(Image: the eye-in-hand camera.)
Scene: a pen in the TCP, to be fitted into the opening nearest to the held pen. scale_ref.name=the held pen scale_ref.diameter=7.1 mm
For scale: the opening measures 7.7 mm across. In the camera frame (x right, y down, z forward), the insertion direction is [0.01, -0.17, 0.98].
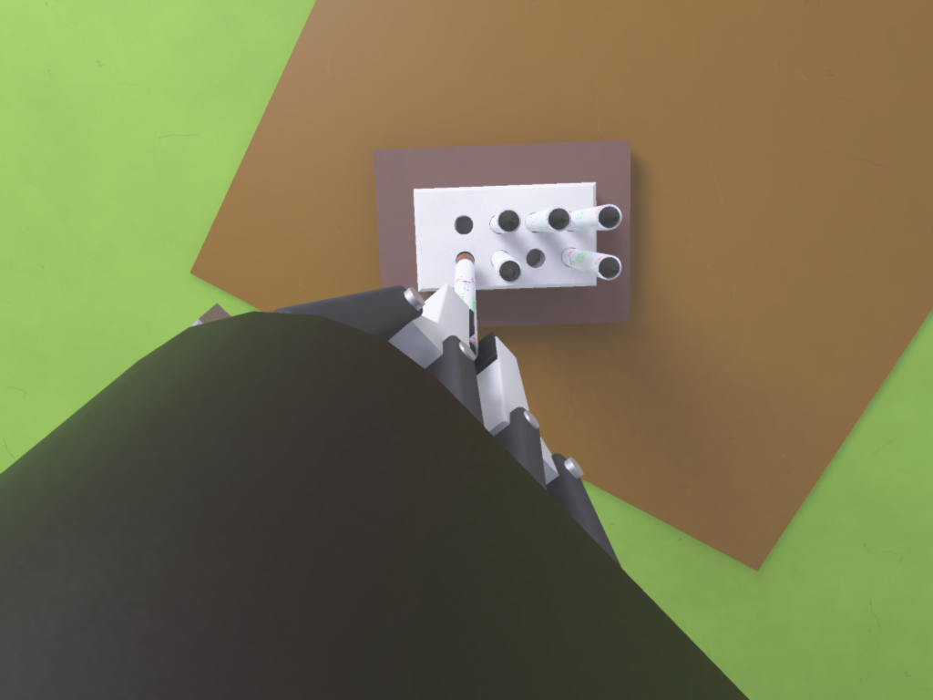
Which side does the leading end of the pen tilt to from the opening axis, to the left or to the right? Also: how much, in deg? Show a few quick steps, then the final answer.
Leading end at [465, 261]
50 mm back along its center line: [464, 297]
If it were straight, that would be at [462, 268]
The difference has a component of 2.2 px to the right
At about 3.08 px/mm, that's 2.2 / 3.08 = 0.7 mm
Its tail end leans asin(0.7 / 50) = 1° that way, so its leading end points to the left
Final answer: 1 degree left
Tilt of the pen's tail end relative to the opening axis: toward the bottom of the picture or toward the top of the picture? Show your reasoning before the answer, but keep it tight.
Leading end at [465, 261]
50 mm back along its center line: [464, 297]
If it were straight, that would be at [462, 268]
The difference has a component of 29.6 px toward the bottom of the picture
At about 3.09 px/mm, that's 29.6 / 3.09 = 9.6 mm
Its tail end leans asin(9.6 / 50) = 11° that way, so its leading end points toward the top of the picture
Final answer: down
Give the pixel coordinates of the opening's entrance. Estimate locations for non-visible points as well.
[465, 261]
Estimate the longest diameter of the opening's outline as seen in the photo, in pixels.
19
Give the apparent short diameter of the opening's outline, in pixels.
19
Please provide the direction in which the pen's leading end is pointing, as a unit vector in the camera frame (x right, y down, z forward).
[0.00, -0.36, 0.93]
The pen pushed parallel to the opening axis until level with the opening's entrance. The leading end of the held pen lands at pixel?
[465, 261]
